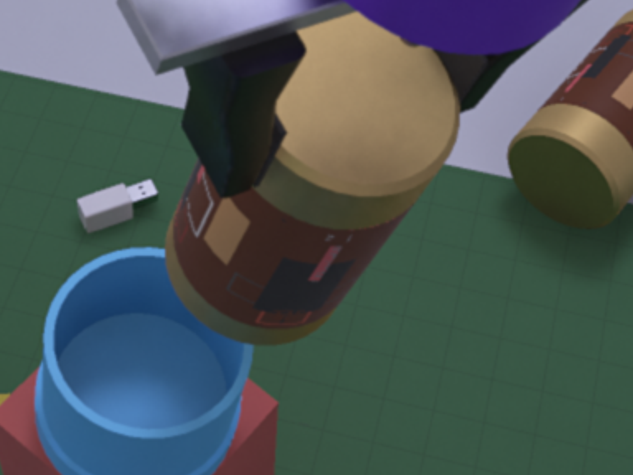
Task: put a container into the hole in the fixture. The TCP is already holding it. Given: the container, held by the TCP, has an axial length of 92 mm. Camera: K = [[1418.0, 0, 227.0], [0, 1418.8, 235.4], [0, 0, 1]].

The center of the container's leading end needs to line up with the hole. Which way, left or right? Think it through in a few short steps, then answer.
Leading end at [254, 262], hole at [149, 339]
Gap along the axis ≈ 22.2 mm
Pushed straight in, it lands at [243, 297]
Its miss has a component of 81.5 px right
Scale that way ≈ 3.41 px/mm
Offset = 81.5 / 3.41 = 23.9 mm
Answer: Left
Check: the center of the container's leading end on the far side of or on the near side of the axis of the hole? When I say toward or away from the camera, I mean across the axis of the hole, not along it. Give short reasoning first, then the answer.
Leading end at [254, 262], hole at [149, 339]
Gap along the axis ≈ 22.2 mm
Pushed straight in, it lands at [243, 297]
Its miss has a component of 63.7 px to the far side
Scale that way ≈ 3.05 px/mm
Offset = 63.7 / 3.05 = 20.9 mm
Answer: Far side
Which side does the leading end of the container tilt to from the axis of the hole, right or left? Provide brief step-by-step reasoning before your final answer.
Leading end at [254, 262]
50 mm back along its center line: [303, 177]
If it were straight, that would be at [283, 168]
The difference has a component of 21.8 px right
At about 3.95 px/mm, that's 21.8 / 3.95 = 5.5 mm
Its back end leans asin(5.5 / 50) = 6° that way, so its leading end points left
Answer: Left
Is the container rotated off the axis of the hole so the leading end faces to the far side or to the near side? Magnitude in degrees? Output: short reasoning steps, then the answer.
If it were straight, the container would be seen about 30° from end-on
It's seen about 29° from end-on
Its back end leans 30 - 29 = 1° to the near side, so its leading end points to the far side
Answer: 1° to the far side
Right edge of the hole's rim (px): [241, 362]
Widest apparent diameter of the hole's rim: 191 px
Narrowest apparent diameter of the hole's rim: 172 px
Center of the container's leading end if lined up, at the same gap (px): [155, 305]
